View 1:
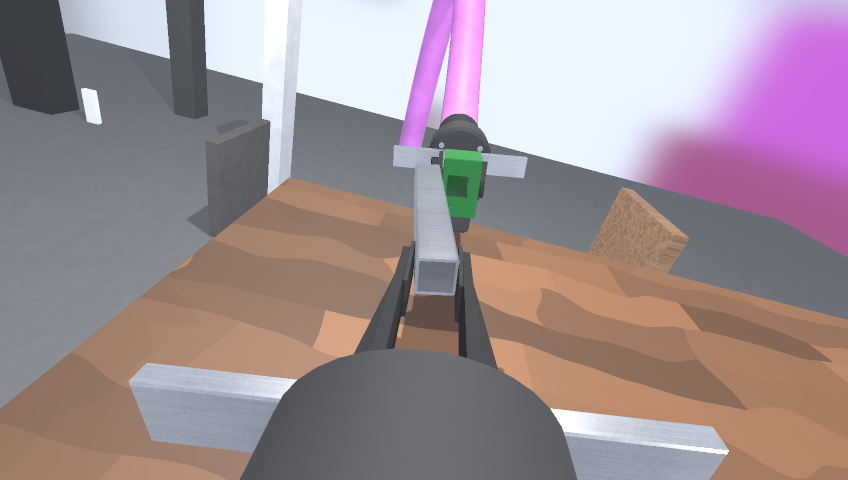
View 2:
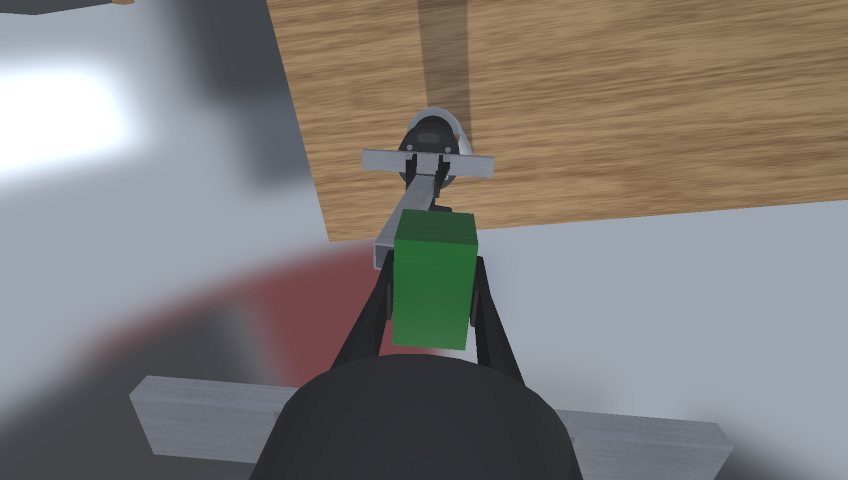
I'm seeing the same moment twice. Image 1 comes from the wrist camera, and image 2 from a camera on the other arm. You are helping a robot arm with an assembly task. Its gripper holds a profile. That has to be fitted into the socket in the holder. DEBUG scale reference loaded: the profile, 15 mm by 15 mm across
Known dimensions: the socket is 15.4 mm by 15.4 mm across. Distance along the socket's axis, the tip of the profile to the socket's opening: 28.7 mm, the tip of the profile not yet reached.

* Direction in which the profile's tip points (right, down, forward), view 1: [-0.02, -0.46, 0.89]
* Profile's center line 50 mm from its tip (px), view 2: (408, 218)
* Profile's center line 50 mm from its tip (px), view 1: (429, 207)
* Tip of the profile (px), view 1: (426, 175)
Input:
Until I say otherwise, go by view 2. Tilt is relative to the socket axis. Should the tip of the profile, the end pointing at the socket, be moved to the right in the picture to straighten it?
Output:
Yes
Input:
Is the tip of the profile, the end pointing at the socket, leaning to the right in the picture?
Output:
No
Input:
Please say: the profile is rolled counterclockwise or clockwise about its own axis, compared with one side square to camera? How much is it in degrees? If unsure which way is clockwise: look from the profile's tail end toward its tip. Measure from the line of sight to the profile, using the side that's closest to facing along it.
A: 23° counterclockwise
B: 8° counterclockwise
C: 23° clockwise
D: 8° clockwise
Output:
C
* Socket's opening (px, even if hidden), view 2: (430, 264)
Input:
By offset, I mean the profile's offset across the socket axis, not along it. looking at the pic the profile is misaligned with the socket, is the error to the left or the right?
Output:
to the left
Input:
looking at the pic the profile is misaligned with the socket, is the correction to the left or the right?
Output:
to the right
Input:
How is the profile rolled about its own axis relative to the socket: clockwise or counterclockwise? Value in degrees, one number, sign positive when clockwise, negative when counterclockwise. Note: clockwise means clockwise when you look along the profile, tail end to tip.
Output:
0
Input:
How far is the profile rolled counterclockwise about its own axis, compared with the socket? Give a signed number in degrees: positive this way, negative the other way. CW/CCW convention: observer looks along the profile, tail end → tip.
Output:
0
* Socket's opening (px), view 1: (457, 186)
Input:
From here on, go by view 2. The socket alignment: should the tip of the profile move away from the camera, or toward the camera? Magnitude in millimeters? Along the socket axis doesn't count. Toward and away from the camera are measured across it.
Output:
Toward, 18 mm
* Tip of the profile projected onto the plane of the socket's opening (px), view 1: (429, 163)
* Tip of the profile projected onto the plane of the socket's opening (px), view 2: (378, 291)
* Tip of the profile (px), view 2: (388, 257)
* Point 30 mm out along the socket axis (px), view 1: (457, 202)
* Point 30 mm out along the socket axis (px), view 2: (432, 232)
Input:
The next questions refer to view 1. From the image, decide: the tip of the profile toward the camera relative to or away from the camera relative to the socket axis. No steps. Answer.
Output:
Toward
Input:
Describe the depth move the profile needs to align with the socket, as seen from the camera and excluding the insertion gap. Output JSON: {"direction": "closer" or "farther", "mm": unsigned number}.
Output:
{"direction": "farther", "mm": 15}
